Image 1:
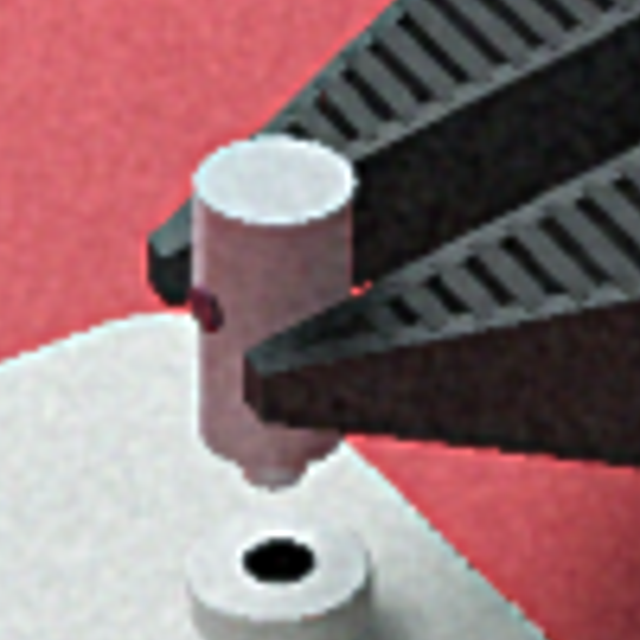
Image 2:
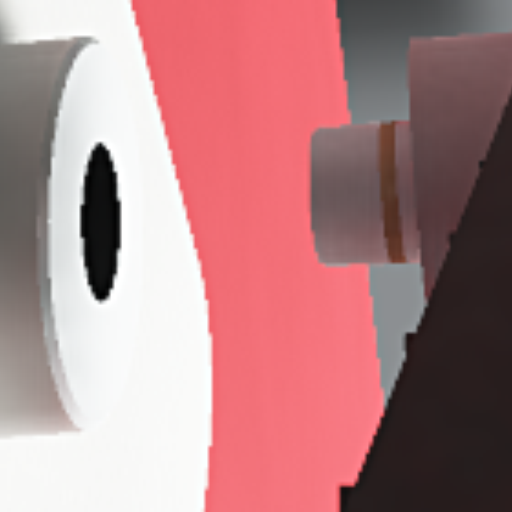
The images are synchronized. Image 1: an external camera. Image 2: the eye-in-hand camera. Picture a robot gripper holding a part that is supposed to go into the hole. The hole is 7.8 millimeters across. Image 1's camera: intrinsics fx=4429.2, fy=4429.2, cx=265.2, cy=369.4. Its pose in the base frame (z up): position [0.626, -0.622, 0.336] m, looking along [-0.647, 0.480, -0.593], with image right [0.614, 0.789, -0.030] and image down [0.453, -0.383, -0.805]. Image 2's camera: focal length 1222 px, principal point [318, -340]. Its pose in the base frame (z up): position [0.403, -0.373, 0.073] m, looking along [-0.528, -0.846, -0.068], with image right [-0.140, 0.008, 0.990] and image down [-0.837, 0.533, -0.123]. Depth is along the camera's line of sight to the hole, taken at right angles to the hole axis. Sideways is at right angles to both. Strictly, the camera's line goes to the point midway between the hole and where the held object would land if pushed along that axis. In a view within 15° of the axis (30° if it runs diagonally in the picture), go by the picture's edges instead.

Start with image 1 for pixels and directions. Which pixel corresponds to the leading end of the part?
[272, 472]

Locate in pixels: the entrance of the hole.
[279, 561]

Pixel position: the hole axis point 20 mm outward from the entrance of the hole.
[273, 403]

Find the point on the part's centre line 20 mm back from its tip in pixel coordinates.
[273, 306]

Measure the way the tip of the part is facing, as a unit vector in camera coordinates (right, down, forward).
[0.00, 0.82, 0.57]

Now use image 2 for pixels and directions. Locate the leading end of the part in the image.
[317, 195]

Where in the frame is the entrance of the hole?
[101, 220]

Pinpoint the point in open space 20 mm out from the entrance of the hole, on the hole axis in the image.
[476, 185]

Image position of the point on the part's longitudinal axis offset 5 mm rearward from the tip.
[411, 190]

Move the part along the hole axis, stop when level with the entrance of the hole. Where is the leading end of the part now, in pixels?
[103, 215]

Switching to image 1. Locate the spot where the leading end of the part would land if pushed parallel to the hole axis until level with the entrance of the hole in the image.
[276, 562]

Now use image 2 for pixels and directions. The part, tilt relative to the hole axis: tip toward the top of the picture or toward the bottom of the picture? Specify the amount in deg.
2 deg up

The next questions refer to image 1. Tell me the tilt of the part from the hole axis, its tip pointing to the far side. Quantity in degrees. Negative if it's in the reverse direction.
-1
